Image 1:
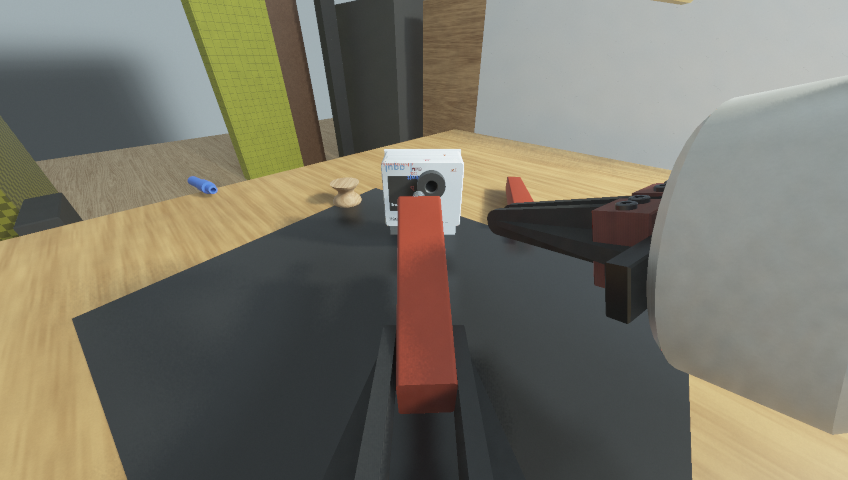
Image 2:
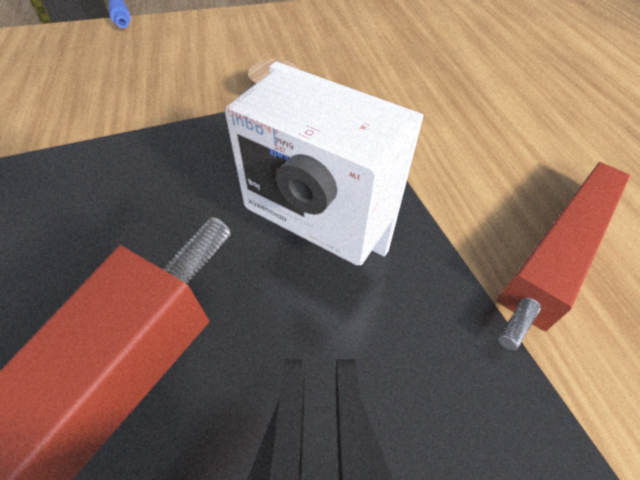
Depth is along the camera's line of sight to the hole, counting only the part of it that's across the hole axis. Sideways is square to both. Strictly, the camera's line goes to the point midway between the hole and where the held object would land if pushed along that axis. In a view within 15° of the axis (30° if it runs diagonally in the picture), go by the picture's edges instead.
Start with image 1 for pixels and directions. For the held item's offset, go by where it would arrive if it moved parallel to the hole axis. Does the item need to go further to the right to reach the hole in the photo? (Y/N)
Y
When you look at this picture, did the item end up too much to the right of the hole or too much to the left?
left
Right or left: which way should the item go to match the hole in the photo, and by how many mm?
Right, 8.7 mm
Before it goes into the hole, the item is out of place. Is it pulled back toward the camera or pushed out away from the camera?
Pulled back
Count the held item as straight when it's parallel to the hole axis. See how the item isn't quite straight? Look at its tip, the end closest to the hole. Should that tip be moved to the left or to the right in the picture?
Right
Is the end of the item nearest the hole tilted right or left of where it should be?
left
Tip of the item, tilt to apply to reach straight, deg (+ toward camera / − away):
-2°
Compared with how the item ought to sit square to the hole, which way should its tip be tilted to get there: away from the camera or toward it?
Away from the camera
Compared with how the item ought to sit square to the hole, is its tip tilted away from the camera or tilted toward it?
Toward it
